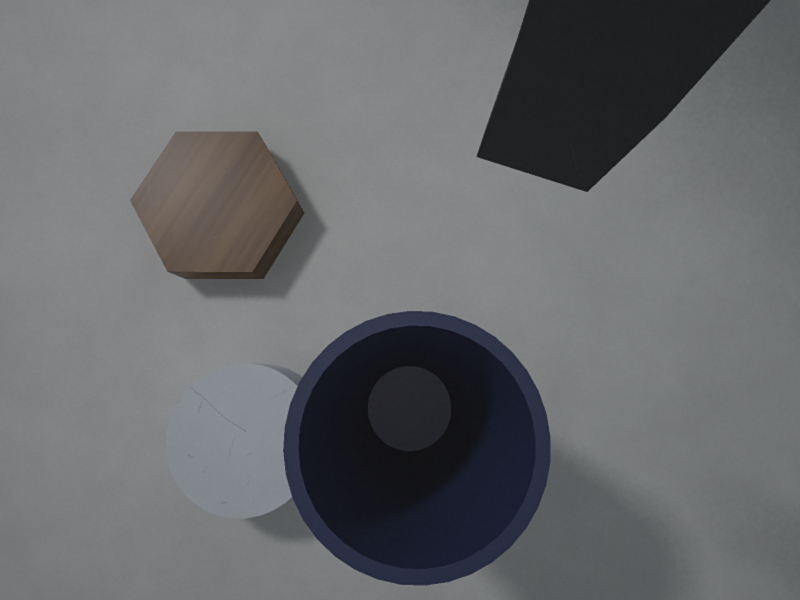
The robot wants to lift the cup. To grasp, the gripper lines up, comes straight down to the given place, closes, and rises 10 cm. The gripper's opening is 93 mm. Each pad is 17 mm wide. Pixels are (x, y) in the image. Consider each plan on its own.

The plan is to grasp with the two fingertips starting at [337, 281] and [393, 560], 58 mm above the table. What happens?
It's held firmly, and lifts cleanly.

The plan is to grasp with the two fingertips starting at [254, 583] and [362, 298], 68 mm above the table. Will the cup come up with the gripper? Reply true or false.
false

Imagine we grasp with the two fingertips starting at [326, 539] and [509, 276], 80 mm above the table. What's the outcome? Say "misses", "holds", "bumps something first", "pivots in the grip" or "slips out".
holds
